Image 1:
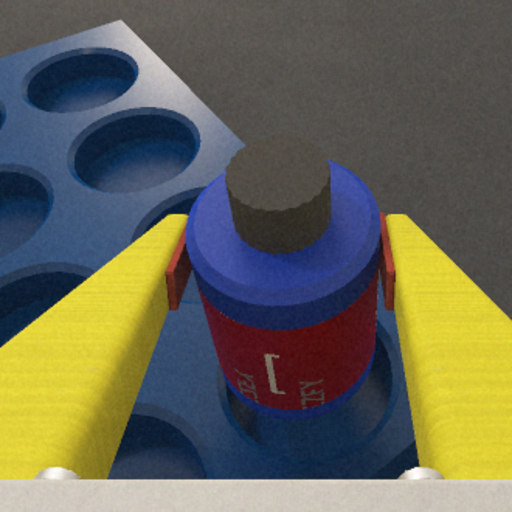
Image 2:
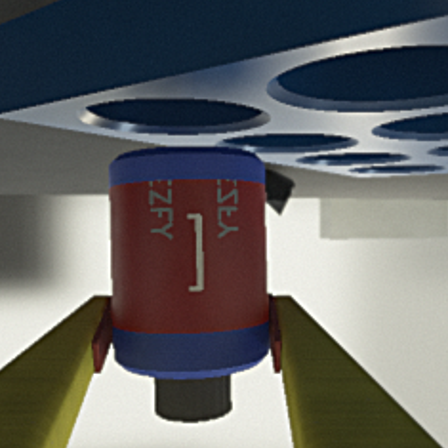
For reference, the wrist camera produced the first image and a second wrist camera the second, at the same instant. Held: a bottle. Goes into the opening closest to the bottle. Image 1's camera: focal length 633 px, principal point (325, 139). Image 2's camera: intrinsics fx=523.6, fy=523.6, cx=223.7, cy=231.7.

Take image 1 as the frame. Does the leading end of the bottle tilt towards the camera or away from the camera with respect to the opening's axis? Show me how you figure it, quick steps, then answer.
If it were straight, the bottle would be seen about 31° from end-on
It's seen about 29° from end-on
Its tail end leans 31 - 29 = 2° towards the camera, so its leading end points away from the camera
Final answer: away
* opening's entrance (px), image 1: (309, 369)
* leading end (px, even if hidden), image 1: (297, 346)
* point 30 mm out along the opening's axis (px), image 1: (306, 298)
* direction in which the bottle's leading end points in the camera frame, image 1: [0.03, 0.73, 0.68]
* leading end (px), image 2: (187, 158)
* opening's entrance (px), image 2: (175, 119)
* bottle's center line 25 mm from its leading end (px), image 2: (189, 259)
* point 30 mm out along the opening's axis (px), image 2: (175, 242)
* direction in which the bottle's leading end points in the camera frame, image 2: [-0.03, -1.00, 0.01]
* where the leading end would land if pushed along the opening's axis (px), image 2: (187, 120)
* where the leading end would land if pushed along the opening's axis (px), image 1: (298, 366)
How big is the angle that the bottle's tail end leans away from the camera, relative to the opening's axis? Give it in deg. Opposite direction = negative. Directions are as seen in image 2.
-2
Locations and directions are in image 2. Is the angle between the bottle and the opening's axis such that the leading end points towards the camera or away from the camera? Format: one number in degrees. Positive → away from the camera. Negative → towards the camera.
+2
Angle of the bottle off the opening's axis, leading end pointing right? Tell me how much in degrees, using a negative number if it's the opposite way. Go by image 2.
-1
